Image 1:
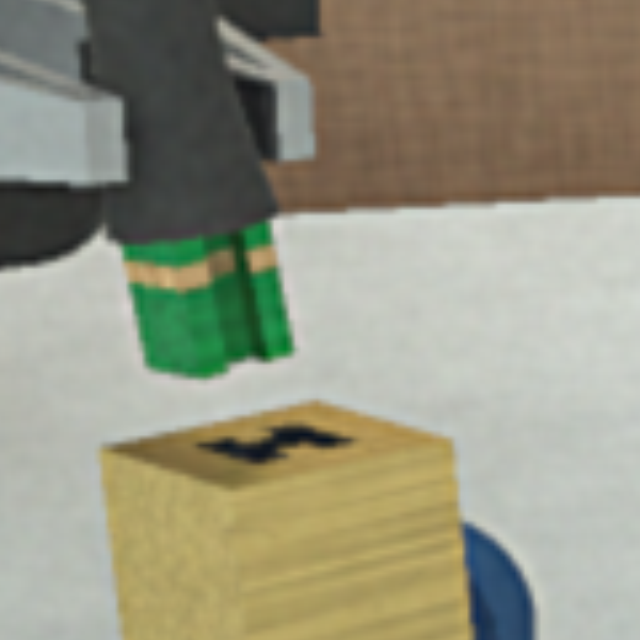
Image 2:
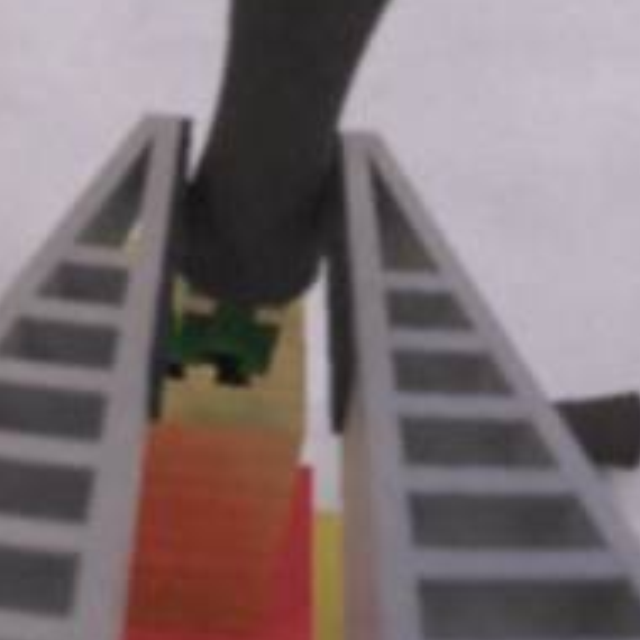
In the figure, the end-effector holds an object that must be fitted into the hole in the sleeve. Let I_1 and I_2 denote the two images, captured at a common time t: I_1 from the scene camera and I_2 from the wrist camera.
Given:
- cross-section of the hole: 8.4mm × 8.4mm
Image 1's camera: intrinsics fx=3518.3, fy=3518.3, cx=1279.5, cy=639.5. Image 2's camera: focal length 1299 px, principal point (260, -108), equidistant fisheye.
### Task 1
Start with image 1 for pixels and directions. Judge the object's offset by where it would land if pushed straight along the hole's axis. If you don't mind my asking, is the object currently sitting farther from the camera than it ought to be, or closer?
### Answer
farther
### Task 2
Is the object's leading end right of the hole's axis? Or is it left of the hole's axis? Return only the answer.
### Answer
Left
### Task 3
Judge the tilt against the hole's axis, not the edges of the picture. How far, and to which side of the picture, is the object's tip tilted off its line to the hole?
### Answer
5° to the right
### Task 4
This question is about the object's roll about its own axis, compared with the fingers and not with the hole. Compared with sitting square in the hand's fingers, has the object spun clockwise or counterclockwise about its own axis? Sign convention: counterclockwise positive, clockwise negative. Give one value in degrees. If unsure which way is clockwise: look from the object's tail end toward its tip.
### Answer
0
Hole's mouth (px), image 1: (275, 443)
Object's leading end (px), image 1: (221, 363)
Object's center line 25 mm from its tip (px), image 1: (152, 23)
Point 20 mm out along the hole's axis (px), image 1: (246, 173)
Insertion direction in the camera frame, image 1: [0.02, 0.95, 0.31]
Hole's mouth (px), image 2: (202, 348)
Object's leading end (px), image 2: (221, 337)
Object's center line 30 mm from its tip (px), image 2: (293, 48)
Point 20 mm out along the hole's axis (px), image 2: (226, 171)
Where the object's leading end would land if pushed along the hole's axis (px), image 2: (214, 383)
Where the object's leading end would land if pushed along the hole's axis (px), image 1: (229, 437)
